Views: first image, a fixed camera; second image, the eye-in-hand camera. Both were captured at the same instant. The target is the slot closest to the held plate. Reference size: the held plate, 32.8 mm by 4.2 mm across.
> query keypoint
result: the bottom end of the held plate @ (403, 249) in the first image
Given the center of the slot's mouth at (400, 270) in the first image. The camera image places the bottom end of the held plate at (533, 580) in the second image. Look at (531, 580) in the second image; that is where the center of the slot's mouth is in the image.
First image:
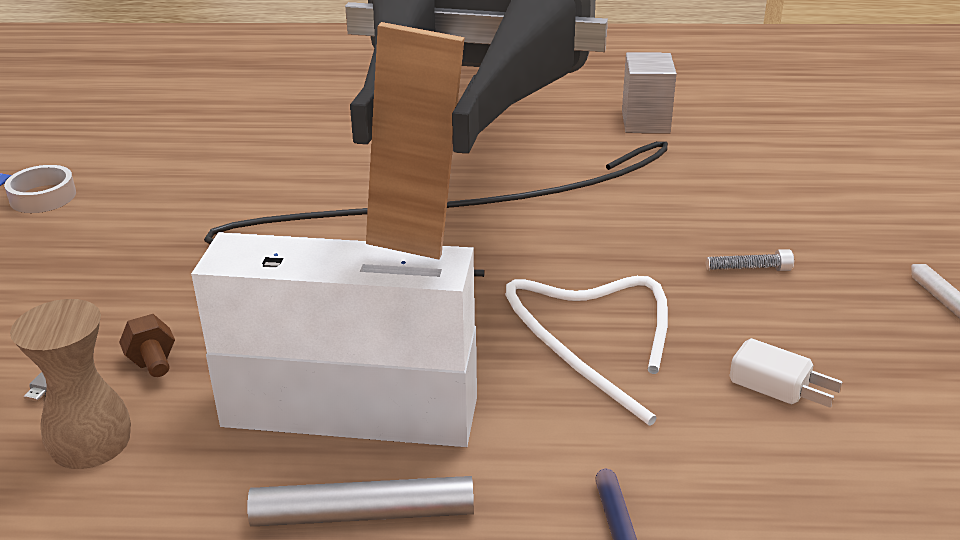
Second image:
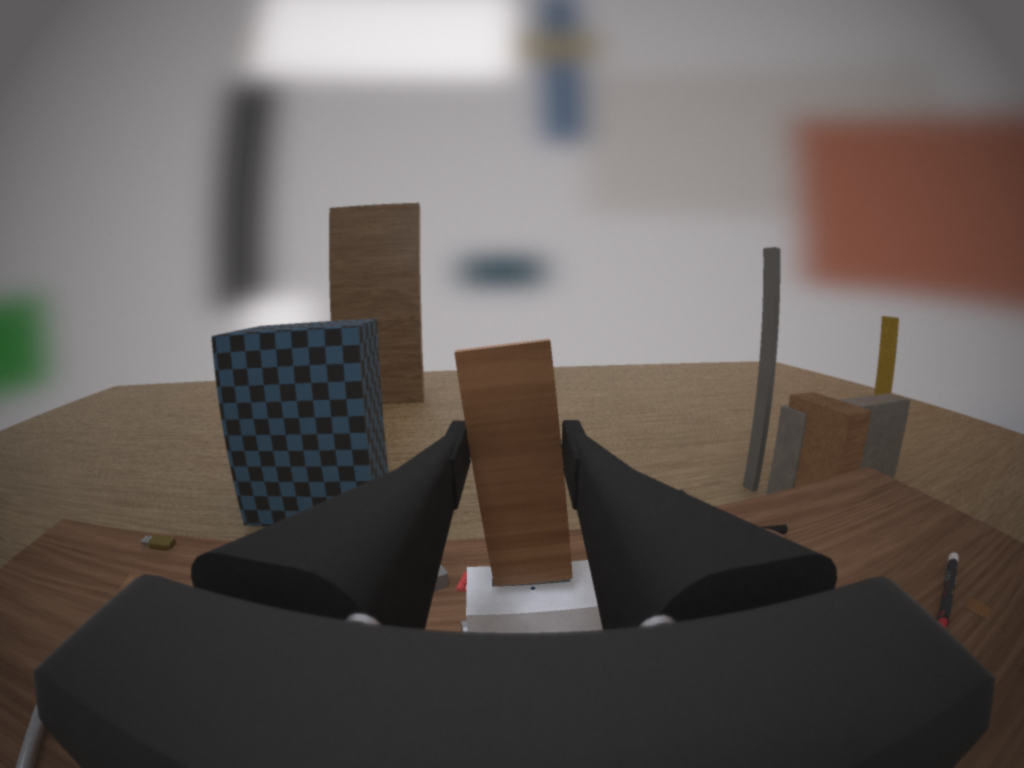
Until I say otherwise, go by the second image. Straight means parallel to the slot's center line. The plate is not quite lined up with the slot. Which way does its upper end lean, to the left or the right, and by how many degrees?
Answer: To the left, 7°
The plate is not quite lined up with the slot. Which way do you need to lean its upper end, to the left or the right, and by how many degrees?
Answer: To the right, 7°
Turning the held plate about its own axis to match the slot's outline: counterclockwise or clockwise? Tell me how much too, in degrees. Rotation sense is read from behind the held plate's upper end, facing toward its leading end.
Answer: Counterclockwise, 5 deg
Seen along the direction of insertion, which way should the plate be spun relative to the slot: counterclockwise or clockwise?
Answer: It should be spun counterclockwise.
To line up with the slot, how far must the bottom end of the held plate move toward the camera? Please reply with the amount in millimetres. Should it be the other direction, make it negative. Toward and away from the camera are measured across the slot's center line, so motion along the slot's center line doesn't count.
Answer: -7
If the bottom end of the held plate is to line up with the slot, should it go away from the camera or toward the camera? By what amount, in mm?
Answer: Away, 7 mm
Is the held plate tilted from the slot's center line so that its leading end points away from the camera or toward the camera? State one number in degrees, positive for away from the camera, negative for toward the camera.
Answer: 1
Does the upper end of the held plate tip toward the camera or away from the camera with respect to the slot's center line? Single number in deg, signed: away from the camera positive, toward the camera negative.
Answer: -1
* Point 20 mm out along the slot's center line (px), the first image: (398, 230)
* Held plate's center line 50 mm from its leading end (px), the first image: (411, 146)
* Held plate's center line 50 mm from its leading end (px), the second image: (519, 475)
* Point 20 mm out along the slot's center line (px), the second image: (532, 543)
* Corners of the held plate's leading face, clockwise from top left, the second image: (494, 580), (571, 572), (572, 578), (494, 586)
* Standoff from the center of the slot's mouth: 6 mm
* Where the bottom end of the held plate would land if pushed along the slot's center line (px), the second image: (533, 590)
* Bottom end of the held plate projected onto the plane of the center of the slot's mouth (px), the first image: (404, 261)
